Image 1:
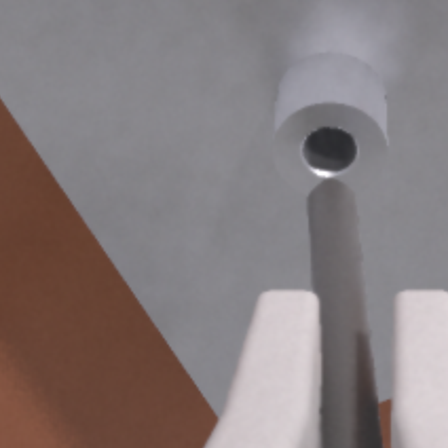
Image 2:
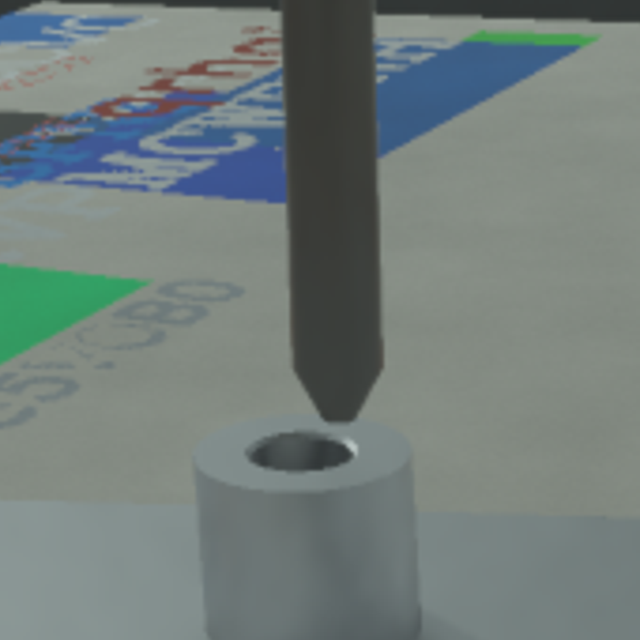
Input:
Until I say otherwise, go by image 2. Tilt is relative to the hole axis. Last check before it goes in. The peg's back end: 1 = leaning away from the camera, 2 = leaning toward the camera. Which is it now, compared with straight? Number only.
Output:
1

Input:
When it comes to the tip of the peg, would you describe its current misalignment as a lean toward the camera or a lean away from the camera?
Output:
Toward

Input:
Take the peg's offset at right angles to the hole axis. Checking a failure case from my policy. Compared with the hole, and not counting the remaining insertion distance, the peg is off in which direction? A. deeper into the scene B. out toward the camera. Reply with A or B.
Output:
B

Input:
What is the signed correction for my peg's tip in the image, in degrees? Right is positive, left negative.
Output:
2°

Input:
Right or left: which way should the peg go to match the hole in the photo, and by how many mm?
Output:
Left, 2.8 mm

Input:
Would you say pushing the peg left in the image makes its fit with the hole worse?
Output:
No

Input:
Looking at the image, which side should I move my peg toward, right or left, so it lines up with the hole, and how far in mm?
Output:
Left, 2.8 mm
